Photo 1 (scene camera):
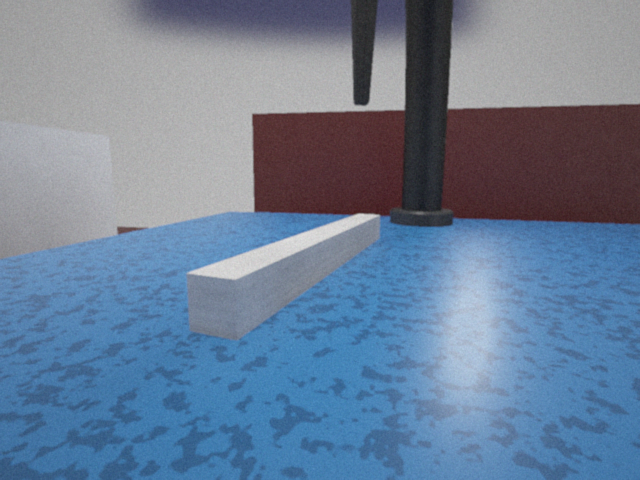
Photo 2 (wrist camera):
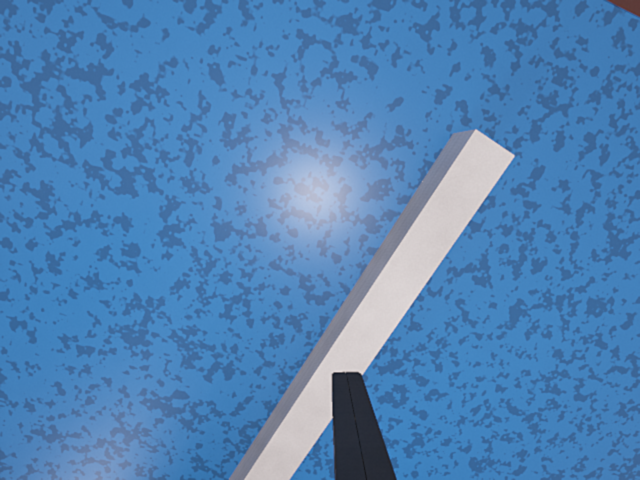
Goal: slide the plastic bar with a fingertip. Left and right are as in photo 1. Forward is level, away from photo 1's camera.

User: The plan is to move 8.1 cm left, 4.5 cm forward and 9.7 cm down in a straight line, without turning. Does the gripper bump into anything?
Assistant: No
